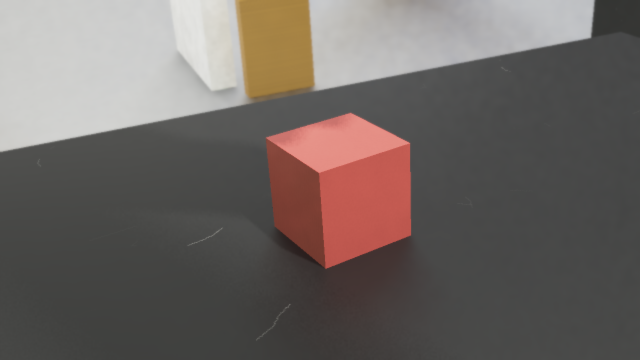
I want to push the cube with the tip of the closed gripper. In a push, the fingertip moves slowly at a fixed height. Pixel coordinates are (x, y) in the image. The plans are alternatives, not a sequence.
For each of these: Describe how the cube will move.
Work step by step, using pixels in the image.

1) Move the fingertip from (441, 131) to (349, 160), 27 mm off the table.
Center of mass: (338, 186)
Looking along the push, its line passes 7 mm right of the center of mass.
Pushing on the right turns it counterclockwise.
Answer: It slides, and turns counterclockwise by about 20° (seen from above).

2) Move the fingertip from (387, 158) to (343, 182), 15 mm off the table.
Center of mass: (338, 186)
Looking along the push, its line passes 9 mm right of the center of mass.
Pushing on the right turns it counterclockwise.
Answer: It slides, and turns counterclockwise by about 30° (seen from above).

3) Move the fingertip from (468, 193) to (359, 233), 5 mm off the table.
Center of mass: (338, 186)
Looking along the push, its line passes 14 mm left of the center of mass.
Pushing on the left turns it clockwise.
Answer: It slides, and turns clockwise by about 50° (seen from above).

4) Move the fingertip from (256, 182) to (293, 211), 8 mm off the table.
Center of mass: (338, 186)
Looking along the push, its line passes 14 mm right of the center of mass.
Pushing on the right turns it counterclockwise.
Answer: It slides, and turns counterclockwise by about 30° (seen from above).

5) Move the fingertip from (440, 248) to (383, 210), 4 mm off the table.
Center of mass: (338, 186)
Looking along the push, its line passes 19 mm right of the center of mass.
Pushing on the right turns it counterclockwise.
Answer: It slides, and turns counterclockwise by about 35° (seen from above).

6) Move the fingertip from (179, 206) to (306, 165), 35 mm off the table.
Center of mass: (338, 186)
The line of the push goes through the center of mass.
That leaves almost no lever to turn it.
Answer: It slides along with almost no turn.
